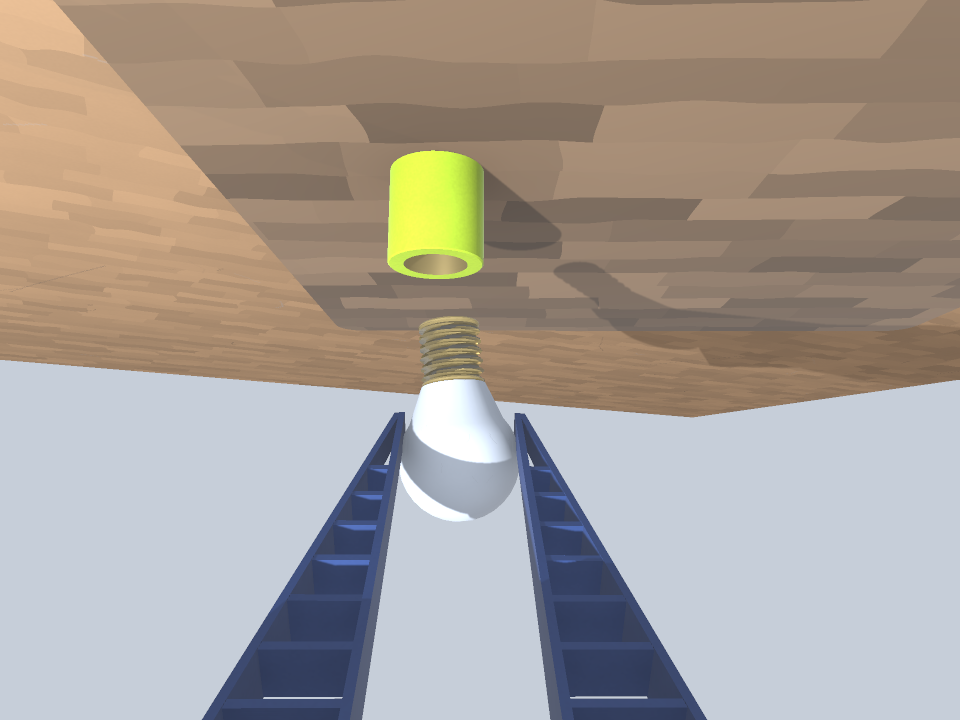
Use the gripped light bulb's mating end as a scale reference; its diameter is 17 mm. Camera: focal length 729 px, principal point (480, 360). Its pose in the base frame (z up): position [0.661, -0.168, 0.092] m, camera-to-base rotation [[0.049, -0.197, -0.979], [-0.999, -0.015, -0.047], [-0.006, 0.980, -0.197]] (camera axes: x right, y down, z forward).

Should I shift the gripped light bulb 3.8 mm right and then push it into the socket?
Not yet. That move goes the wrong way. Swing the gripped light bulb's back end 5.1 degrees left, pivoting on its leading end. Move the gripped light bulb 3.8 mm left. Then slide it straight in.
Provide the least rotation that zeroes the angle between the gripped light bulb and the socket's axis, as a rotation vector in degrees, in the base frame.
[-5, -2, 0]
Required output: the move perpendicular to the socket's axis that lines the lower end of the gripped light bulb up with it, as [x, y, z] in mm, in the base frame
[0.2, 3.8, 0.0]
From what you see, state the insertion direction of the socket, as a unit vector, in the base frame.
[0.00, 0.00, -1.00]
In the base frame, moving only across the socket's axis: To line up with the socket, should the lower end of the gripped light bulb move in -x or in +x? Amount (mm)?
0.2 mm +x
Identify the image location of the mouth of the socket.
(435, 264)
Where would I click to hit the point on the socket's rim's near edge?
(435, 254)
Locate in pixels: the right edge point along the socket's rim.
(467, 265)
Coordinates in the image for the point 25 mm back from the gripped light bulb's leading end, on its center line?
(455, 416)
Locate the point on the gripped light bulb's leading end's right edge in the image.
(477, 322)
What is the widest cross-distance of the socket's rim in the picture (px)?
64
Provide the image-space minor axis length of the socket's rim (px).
21
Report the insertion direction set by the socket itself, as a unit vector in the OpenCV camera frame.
[0.01, -0.98, 0.20]
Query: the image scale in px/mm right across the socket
3.7
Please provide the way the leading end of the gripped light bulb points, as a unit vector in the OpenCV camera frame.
[-0.08, -0.97, 0.22]
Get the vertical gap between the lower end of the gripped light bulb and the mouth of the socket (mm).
16.6
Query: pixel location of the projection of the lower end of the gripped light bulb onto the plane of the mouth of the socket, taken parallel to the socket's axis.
(449, 265)
